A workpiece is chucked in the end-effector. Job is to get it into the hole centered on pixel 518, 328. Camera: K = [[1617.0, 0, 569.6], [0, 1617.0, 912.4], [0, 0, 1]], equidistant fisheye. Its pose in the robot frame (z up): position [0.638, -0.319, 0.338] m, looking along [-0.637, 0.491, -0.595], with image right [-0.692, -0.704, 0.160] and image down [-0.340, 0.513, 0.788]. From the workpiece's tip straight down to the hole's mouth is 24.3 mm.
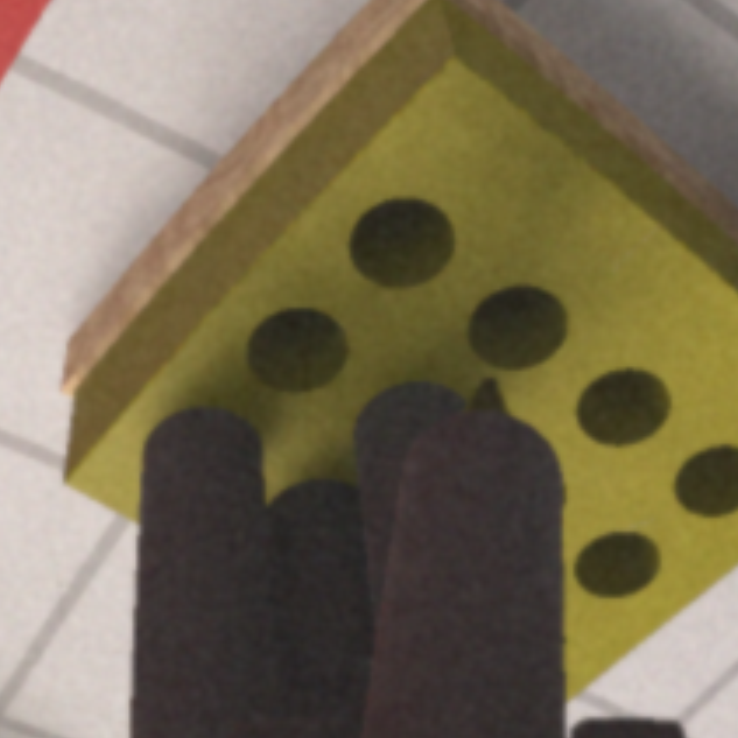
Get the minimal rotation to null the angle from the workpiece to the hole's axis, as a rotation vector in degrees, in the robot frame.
[0, -12, 0]
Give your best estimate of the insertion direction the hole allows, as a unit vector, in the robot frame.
[0.00, 0.00, -1.00]
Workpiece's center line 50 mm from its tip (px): (471, 631)
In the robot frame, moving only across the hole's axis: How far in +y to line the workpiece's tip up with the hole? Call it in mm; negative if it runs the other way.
+1.2
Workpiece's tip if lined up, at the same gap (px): (547, 438)
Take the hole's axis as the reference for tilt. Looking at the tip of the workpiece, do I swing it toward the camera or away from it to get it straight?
Toward
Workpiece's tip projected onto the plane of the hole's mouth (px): (465, 278)
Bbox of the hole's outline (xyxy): [467, 285, 568, 370]
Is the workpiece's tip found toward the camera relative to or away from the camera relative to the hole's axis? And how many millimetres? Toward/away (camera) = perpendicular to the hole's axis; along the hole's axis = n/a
Toward, 9.2 mm
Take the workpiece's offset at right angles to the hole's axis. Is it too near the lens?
Yes
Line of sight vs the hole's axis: 33 deg
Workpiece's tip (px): (489, 385)
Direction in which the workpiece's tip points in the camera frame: [-0.01, -0.69, 0.72]
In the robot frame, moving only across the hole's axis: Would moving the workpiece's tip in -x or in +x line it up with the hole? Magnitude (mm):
-x, 10.4 mm
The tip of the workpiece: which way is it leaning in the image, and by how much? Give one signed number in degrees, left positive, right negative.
-7°
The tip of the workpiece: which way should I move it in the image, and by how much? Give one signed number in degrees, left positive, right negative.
7°
